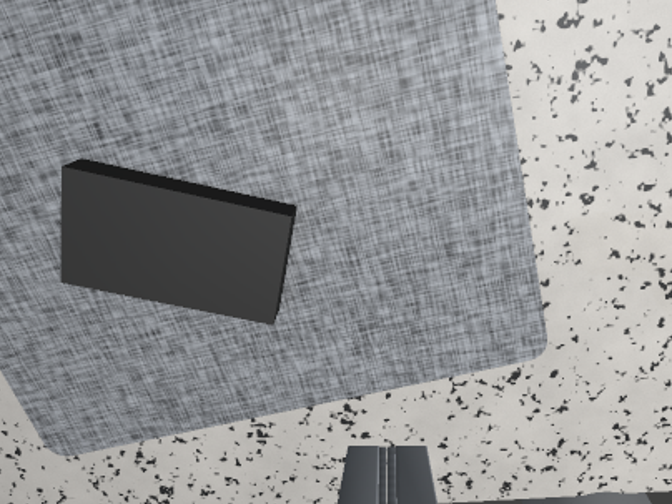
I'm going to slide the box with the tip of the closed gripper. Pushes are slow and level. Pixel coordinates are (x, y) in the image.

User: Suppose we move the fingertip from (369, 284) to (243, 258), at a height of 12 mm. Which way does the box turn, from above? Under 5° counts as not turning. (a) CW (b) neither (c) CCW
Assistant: b
